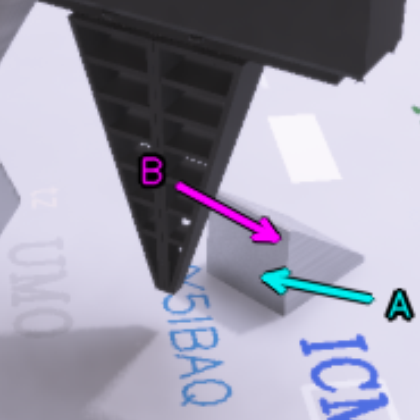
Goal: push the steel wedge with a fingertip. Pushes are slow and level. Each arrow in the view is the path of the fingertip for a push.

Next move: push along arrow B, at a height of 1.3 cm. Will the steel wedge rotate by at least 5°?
Yes
